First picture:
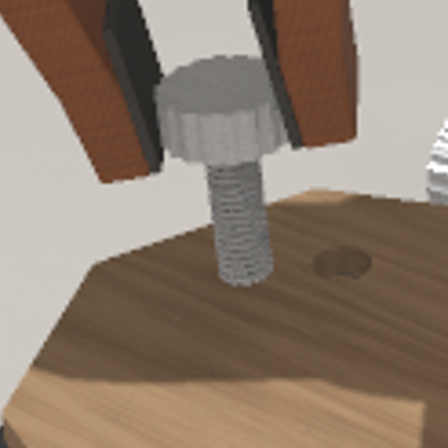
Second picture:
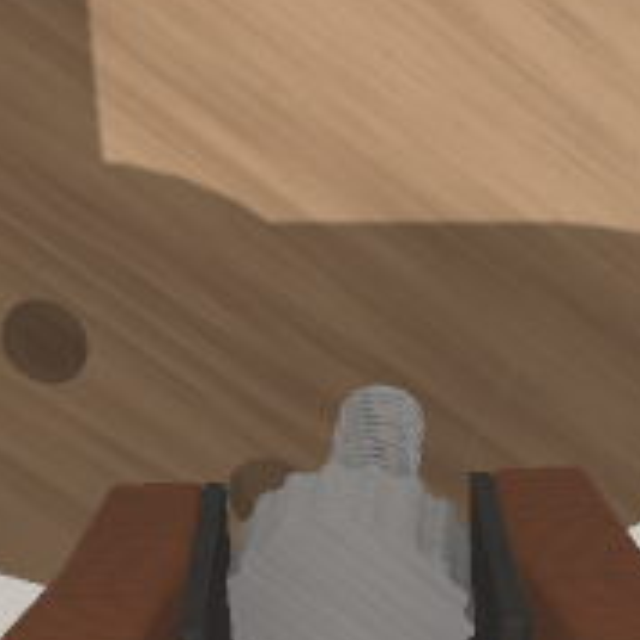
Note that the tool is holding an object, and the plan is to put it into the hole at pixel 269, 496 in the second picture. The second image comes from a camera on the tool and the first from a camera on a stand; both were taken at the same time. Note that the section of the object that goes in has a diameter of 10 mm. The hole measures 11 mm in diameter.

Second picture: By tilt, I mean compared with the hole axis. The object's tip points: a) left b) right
a
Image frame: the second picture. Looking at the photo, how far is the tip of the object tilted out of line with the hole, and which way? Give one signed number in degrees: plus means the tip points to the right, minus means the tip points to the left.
-5°
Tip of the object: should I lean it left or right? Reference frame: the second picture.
Right.
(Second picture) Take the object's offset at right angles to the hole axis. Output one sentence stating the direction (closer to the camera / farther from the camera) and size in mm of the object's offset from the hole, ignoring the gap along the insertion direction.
The object is 20 mm closer to the camera.
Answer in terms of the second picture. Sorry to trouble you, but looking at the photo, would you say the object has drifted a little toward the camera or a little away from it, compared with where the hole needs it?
toward
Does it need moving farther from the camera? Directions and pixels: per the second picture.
Yes.
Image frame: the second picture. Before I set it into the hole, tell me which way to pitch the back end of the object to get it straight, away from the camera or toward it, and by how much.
Toward the camera by 5°
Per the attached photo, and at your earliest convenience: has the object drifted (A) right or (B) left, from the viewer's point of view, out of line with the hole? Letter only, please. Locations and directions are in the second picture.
A
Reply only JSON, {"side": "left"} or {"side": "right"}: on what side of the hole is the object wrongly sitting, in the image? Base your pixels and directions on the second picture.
{"side": "right"}
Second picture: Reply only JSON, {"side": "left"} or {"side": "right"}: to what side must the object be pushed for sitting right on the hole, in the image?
{"side": "left"}
